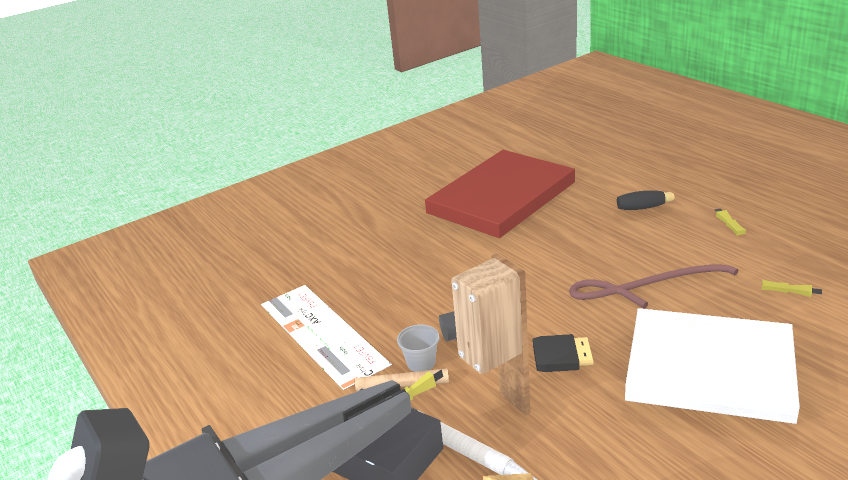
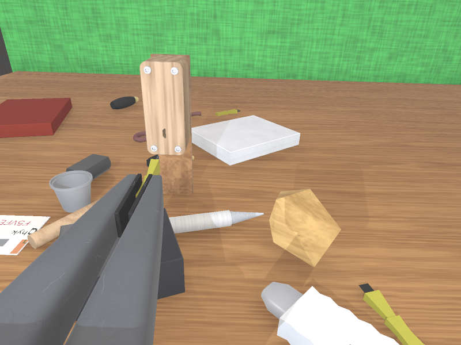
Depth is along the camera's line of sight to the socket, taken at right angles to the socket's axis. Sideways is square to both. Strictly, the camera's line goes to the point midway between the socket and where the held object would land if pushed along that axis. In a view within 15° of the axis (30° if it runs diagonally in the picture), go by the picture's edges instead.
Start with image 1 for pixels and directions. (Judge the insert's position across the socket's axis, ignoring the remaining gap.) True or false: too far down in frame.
True
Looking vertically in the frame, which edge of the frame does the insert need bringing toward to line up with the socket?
The top edge
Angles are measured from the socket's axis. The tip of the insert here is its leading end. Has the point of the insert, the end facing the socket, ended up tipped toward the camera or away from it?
Toward the camera
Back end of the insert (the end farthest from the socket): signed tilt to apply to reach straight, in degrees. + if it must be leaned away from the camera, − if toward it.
-6°
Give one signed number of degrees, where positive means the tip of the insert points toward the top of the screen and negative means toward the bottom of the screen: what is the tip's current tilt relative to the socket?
4
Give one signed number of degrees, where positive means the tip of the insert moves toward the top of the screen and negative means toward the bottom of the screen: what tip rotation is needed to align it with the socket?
-4
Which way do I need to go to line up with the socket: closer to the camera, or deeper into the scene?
Closer to the camera.
